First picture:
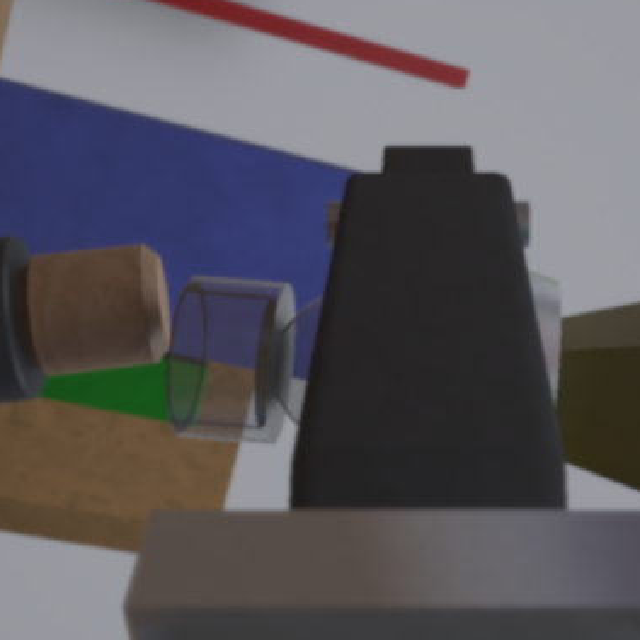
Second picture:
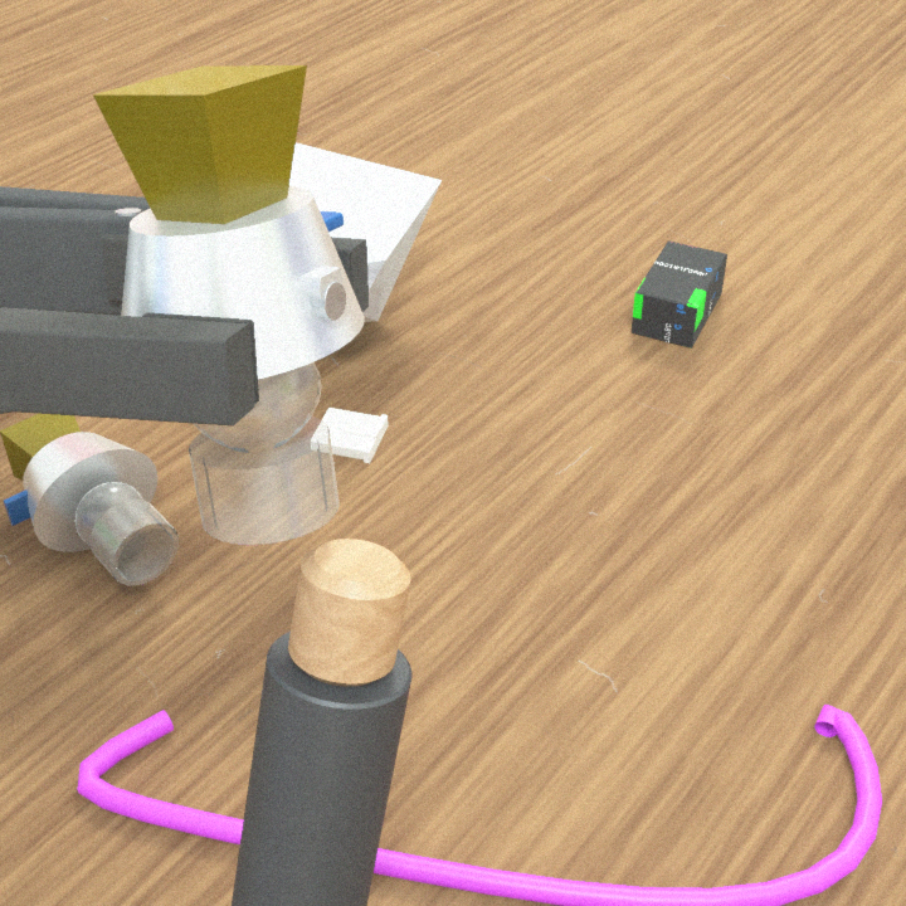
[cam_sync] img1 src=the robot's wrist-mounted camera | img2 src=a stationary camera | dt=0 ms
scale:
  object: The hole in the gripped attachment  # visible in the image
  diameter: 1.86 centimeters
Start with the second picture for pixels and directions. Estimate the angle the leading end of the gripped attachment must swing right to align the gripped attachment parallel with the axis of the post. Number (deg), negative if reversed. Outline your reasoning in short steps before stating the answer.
Leading end at [271, 513]
50 mm back along its center line: [223, 213]
If it were straight, that would be at [311, 217]
The difference has a component of 87.8 px left
At about 6.8 px/mm, that's 87.8 / 6.8 = 12.9 mm
Its rear end leans asin(12.9 / 50) = 15° that way, so its leading end points right
So: -15
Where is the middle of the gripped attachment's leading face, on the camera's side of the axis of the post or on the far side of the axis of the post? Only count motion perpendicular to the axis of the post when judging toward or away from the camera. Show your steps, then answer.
The second picture: leading end at [271, 513], post at [357, 560]
The first picture: leading end at [187, 355], post at [163, 301]
Let g be the gap along the axis, d the offset away from the second picture's camera, and s the offset to the right in the second picture
s ≈ -15.1 mm
In the second picture it looks 5.3 mm out along the axis: 0.88 g + 0.48 d + 0.02 s = 5.3
In the first picture it looks 7.9 mm across the axis (down is positive): -0.67 d - 0.74 s = 7.9
Solving: g = 3.7 mm, d = 4.9 mm
So: far side
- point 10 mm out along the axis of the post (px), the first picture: [229, 294]
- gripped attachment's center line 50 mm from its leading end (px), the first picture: [543, 385]
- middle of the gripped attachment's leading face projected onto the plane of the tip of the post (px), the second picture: [268, 532]
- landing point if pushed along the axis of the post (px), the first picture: [161, 358]
